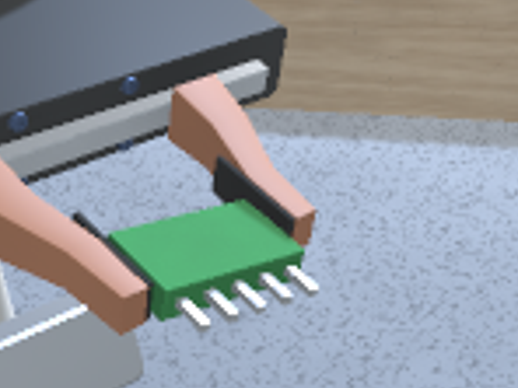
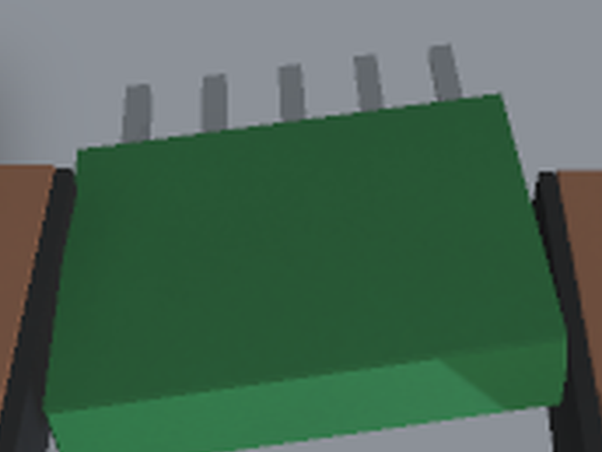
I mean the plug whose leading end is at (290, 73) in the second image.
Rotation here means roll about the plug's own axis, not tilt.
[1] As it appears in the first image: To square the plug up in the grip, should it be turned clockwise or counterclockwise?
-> counterclockwise
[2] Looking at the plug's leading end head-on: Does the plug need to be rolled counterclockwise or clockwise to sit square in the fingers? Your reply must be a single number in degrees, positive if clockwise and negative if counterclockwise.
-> -7
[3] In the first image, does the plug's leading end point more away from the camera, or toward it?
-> toward
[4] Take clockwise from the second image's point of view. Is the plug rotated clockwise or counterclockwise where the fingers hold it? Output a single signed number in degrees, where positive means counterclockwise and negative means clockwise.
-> 7
